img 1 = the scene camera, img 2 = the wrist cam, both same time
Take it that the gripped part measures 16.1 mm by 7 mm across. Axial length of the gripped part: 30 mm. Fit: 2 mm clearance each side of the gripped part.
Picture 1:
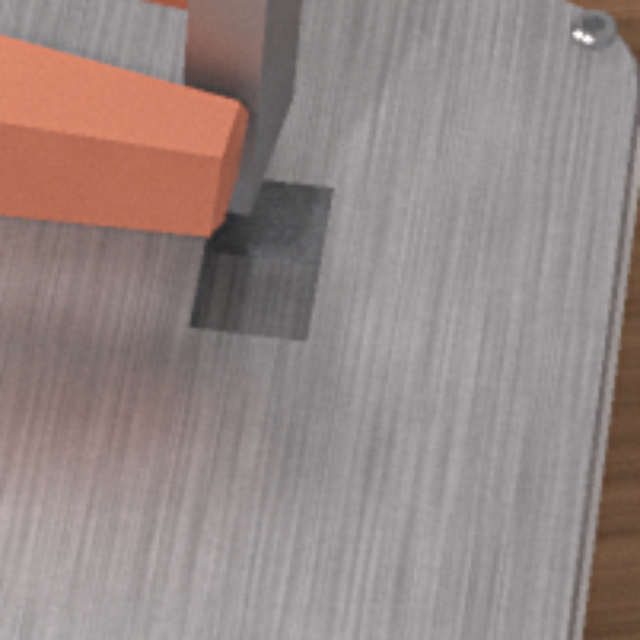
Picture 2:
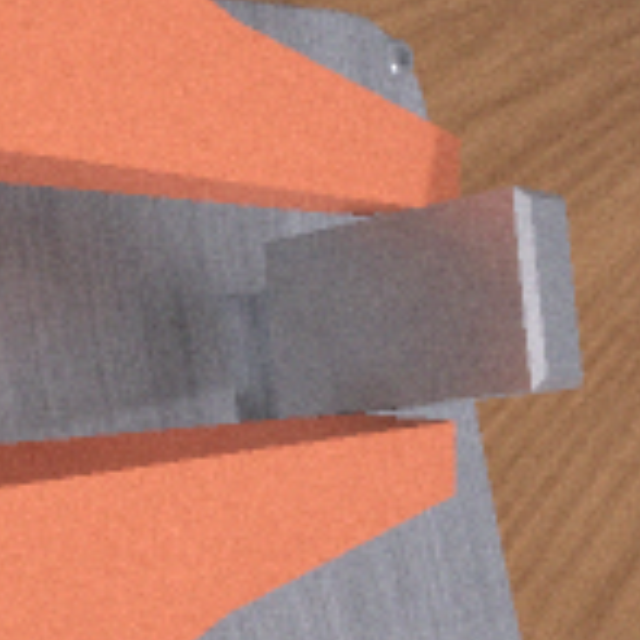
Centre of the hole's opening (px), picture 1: (262, 256)
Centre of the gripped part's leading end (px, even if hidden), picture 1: (234, 155)
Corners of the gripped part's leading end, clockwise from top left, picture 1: (227, 97), (281, 108), (241, 214), (186, 202)
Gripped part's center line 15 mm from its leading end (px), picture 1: (243, 36)
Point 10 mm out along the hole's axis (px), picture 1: (268, 180)
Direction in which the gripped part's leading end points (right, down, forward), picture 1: [0.04, 0.59, 0.80]
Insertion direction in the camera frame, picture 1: [0.04, 0.59, 0.80]
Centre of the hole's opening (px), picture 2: (274, 392)
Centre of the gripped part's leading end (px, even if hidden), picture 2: (290, 332)
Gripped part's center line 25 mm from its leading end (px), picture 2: (508, 295)
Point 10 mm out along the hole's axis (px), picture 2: (348, 381)
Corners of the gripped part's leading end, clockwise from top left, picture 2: (264, 254), (303, 257), (316, 409), (277, 411)
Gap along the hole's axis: 7.3 mm
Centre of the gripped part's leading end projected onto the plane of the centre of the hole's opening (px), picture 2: (237, 342)
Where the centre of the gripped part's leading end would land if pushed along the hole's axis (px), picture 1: (229, 210)
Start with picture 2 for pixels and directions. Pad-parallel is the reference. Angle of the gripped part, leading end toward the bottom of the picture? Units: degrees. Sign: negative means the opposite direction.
9
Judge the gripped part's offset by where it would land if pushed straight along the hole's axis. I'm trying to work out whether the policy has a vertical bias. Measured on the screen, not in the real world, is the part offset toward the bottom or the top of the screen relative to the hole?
Top
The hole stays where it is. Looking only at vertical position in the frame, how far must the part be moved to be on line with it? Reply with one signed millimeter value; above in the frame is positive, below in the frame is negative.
-5.3 mm
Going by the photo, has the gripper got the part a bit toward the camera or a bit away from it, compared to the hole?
A bit toward the camera, 3.9 mm.
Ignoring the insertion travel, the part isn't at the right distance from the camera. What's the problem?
It's too close to the camera.
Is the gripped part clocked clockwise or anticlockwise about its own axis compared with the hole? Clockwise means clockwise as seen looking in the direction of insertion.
Clockwise
